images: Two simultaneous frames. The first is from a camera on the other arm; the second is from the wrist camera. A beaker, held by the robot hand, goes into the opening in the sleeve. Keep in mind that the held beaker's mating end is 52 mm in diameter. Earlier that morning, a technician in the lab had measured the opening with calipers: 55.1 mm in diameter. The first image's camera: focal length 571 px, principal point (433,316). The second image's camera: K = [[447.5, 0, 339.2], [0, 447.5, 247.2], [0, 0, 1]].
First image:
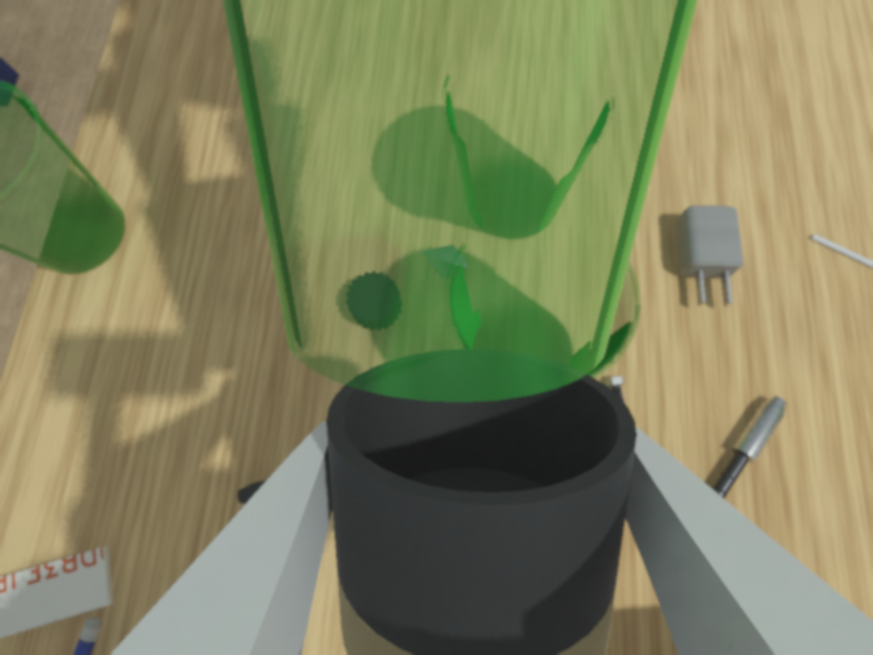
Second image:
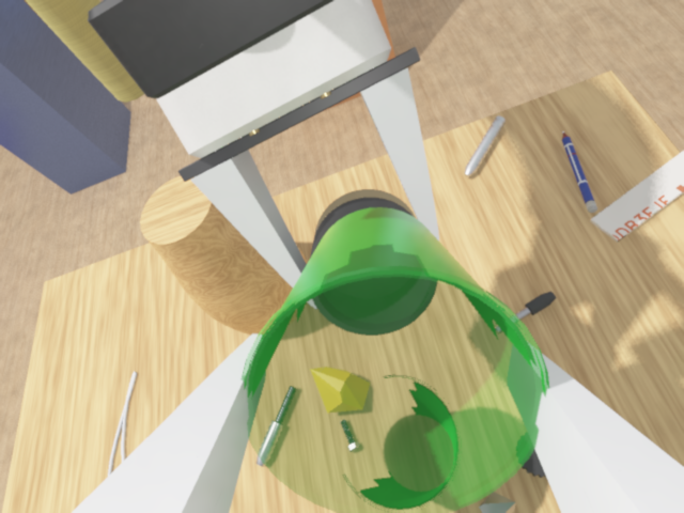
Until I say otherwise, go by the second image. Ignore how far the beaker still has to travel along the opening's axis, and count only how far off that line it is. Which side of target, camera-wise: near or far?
Near.
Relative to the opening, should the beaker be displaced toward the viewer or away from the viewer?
Away from the viewer
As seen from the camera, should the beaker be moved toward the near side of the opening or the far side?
far
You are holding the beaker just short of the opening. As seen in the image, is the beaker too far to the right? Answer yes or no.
Yes
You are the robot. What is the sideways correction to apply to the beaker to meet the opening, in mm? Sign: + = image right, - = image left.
-2.9 mm
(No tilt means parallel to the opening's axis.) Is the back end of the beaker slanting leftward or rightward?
It slants leftward.
